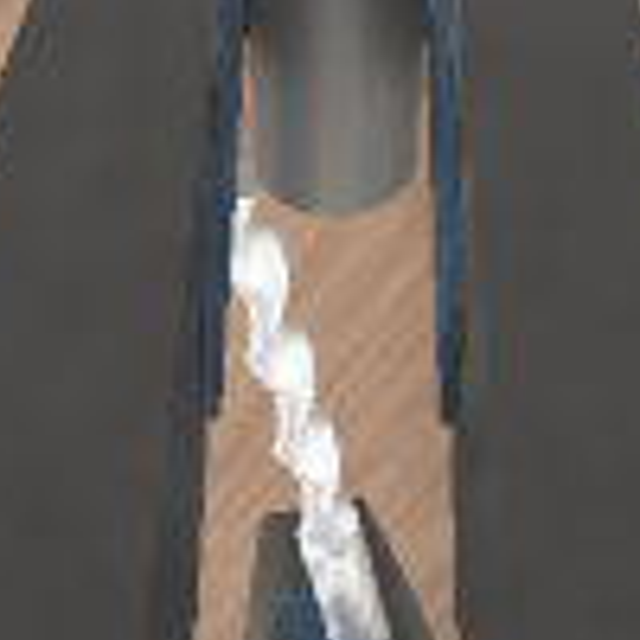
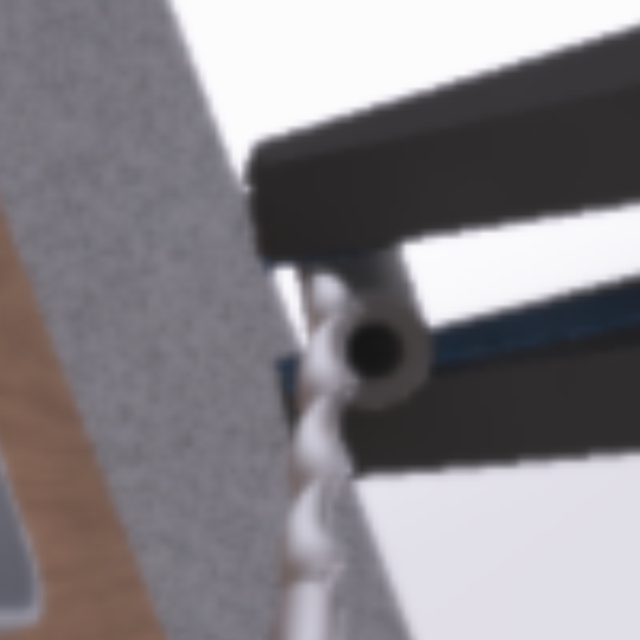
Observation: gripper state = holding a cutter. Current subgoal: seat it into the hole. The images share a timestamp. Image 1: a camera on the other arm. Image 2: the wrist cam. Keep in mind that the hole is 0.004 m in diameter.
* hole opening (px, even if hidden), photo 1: (334, 161)
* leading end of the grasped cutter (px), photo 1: (226, 178)
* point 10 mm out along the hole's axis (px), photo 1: (331, 300)
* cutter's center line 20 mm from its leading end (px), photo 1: (289, 394)
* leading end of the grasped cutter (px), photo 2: (335, 294)
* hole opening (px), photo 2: (372, 353)
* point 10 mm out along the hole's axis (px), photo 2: (385, 405)
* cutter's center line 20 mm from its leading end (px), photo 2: (321, 458)
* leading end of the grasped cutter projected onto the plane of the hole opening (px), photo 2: (332, 279)
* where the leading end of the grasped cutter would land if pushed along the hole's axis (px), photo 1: (225, 132)
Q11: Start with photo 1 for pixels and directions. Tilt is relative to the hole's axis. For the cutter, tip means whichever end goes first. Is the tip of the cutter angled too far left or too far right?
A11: Too far left
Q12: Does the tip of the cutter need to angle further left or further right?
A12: Further right
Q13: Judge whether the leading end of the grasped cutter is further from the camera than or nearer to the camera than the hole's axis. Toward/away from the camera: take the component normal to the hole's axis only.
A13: further
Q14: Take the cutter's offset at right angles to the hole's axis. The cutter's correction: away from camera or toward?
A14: Toward the camera.
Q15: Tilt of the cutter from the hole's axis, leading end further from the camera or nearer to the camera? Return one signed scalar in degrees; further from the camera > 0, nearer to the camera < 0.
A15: -7
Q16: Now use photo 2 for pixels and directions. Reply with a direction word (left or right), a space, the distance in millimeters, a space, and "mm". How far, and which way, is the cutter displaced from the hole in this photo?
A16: left 1.4 mm
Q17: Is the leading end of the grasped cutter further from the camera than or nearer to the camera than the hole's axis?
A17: nearer
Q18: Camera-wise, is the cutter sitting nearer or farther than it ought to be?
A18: nearer
